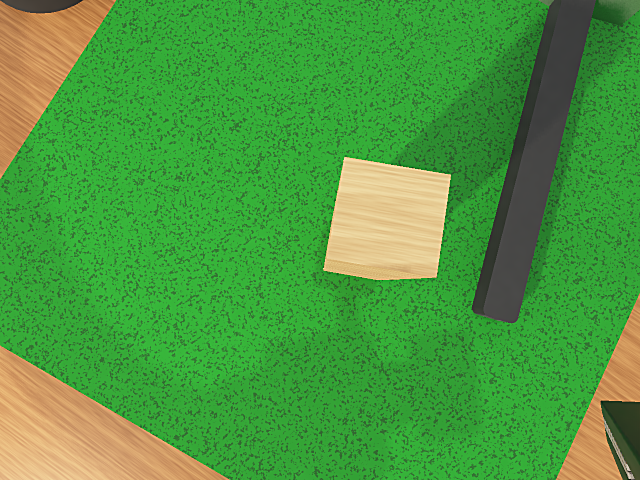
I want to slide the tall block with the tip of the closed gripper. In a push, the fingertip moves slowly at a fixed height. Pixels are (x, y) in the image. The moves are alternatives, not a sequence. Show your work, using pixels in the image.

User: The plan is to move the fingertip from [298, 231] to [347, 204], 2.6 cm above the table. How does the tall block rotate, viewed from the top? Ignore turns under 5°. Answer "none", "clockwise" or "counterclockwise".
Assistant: Center of mass: [366, 237]
Looking along the push, its line passes 2.2 cm left of the center of mass.
Pushing on the left turns it clockwise.
Answer: clockwise

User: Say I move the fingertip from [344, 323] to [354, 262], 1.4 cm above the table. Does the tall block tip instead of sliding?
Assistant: Center of mass: [366, 237]
The push is 1.4 cm up, and the edge of the base is 1.6 cm past the center of mass.
Tipping takes table friction over about 1.1, and most tables have less.
Answer: No
